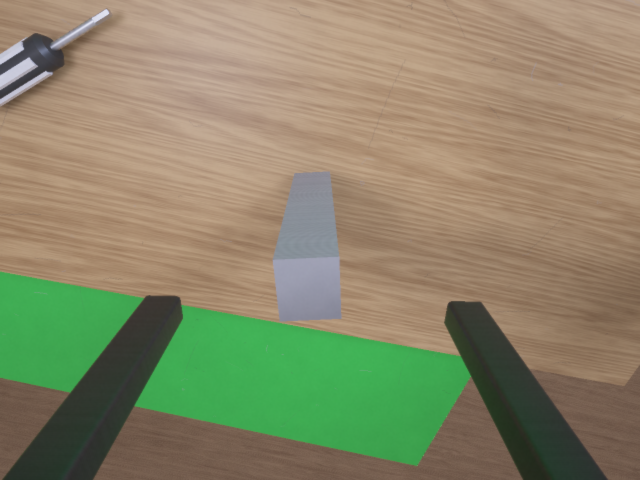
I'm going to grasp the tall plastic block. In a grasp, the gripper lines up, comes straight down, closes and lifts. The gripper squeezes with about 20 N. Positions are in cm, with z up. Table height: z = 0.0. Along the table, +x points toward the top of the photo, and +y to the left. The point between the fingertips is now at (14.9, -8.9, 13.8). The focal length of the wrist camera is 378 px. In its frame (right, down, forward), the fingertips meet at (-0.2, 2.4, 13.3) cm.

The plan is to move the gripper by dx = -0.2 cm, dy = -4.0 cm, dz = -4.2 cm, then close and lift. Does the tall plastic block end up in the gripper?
No

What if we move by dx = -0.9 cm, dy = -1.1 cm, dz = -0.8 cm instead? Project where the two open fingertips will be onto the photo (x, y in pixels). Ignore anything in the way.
(223, 314) and (464, 318)

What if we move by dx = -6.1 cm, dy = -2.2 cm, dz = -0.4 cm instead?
(259, 422) and (474, 425)

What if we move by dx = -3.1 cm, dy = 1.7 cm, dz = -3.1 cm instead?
(177, 325) and (377, 328)

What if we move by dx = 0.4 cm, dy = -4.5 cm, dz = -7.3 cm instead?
(314, 222) and (489, 225)

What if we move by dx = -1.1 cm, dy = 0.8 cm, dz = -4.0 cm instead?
(198, 276) and (398, 280)

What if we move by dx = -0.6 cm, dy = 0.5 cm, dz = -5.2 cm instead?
(209, 255) and (399, 259)

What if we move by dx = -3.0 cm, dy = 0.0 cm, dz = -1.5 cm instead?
(205, 347) and (424, 351)

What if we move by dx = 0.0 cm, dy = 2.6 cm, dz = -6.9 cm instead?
(177, 231) and (355, 235)
